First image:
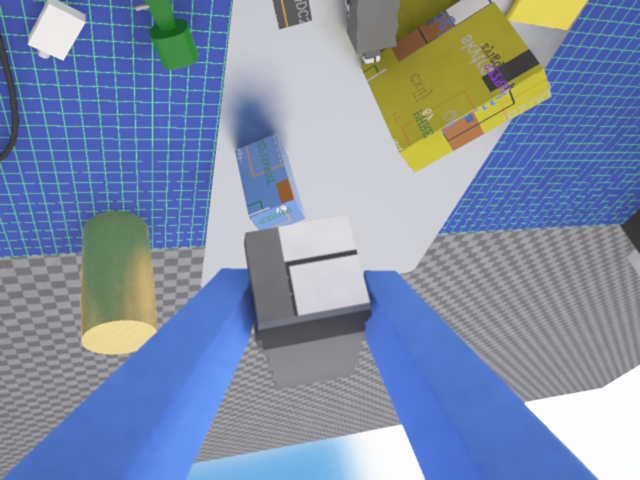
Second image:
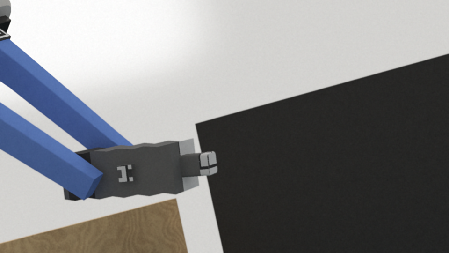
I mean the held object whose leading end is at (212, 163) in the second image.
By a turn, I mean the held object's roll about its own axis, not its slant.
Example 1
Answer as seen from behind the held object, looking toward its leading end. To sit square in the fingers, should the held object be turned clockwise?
yes

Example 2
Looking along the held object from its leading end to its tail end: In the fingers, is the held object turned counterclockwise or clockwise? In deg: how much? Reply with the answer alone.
11.3° clockwise

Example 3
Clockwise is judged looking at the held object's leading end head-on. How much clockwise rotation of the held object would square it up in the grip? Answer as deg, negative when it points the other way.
-11.3

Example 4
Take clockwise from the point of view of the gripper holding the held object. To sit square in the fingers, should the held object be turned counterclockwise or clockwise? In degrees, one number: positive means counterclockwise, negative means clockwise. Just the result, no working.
-11.3
